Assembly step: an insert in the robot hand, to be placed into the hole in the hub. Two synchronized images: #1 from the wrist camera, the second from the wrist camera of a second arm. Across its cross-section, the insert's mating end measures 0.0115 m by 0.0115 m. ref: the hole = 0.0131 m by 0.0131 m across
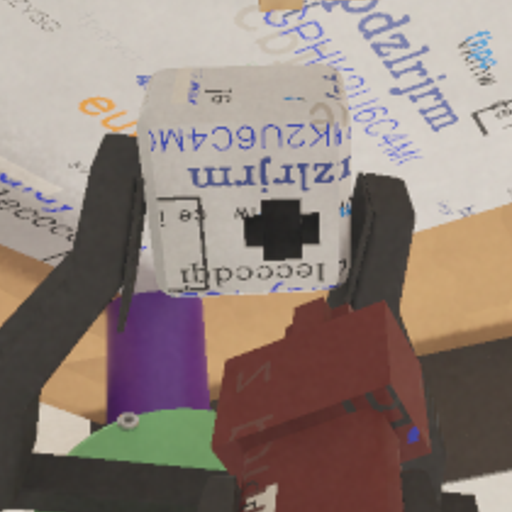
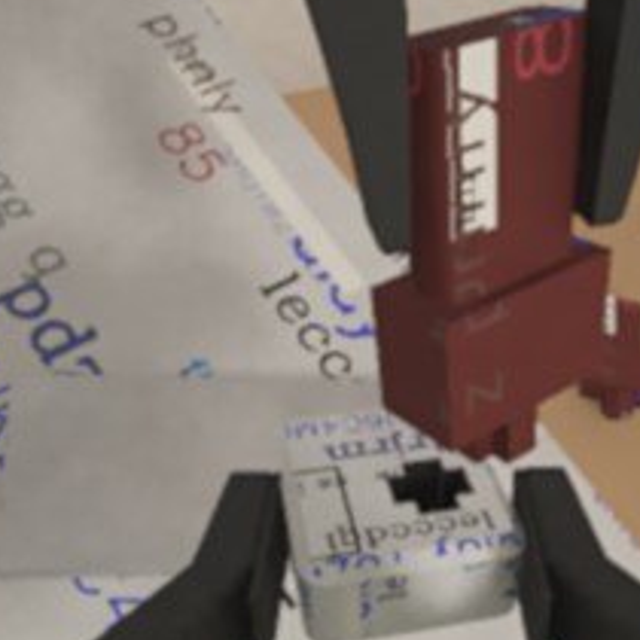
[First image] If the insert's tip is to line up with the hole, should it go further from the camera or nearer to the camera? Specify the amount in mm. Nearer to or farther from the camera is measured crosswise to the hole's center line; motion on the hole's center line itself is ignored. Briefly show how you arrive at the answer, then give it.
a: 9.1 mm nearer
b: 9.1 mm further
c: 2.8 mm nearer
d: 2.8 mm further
The first image: tip at (324, 325), hole at (282, 230)
The second image: tip at (493, 440), hole at (429, 485)
Let g be the gap along the axis, d the offset away from the first image's camera, and s the offset to the right in the first image
s ≈ 6.0 mm
In the first image it looks 15.8 mm out along the axis: 0.59 g + 0.8 d - 0.03 s = 15.8
In the second image it looks 6.7 mm out along the axis: 0.76 g - 0.62 d + 0.2 s = 6.7
Solving: g = 14.7 mm, d = 9.1 mm
Answer: a

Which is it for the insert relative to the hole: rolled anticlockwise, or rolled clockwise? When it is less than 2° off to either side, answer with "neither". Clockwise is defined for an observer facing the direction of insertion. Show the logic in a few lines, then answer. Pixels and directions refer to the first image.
Across its tip, its midline runs from (294, 336) to (354, 314)
Matched to the hole, that would run from (290, 325) to (357, 325)
So it's rolled about 25° anticlockwise
Answer: Anticlockwise

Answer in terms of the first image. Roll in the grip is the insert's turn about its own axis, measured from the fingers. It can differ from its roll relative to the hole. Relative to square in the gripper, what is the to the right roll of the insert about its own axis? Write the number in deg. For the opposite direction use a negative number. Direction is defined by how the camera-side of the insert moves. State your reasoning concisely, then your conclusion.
Across its tip, its midline runs from (294, 336) to (354, 314)
Square in the fingers, that would run from (290, 325) to (357, 325)
So it's rolled about 25° to the left
Answer: -25

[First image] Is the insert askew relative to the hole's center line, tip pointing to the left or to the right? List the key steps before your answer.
Tip at (324, 325)
30 mm back along its center line: (320, 475)
If it were straight, that would be at (338, 482)
The difference has a component of 17.3 px to the left
At about 7.56 px/mm, that's 17.3 / 7.56 = 2.3 mm
Its tail end leans asin(2.3 / 30) = 4° that way, so its tip points to the right
Answer: Right

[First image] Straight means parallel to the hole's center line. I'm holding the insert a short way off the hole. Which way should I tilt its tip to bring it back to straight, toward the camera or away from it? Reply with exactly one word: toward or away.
toward

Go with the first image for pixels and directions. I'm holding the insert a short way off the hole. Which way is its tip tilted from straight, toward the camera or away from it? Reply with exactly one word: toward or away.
away
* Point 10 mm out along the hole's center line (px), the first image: (283, 266)
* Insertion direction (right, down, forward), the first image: [-0.09, -0.49, 0.87]
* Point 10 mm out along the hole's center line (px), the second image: (432, 435)
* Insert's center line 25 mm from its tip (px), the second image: (492, 273)
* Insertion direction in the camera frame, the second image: [-0.01, 0.75, 0.66]
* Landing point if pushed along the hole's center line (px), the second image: (484, 516)
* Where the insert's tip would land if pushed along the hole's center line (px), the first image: (318, 268)
